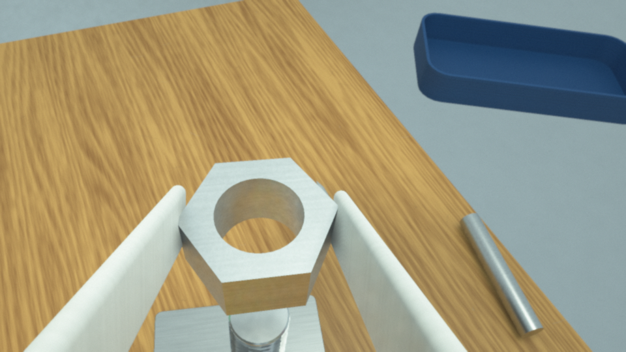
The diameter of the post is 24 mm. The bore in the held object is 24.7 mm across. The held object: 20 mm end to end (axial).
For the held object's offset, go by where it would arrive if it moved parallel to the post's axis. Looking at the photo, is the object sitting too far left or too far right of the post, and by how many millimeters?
Too far left, 1 mm
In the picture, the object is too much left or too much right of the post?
Too much left
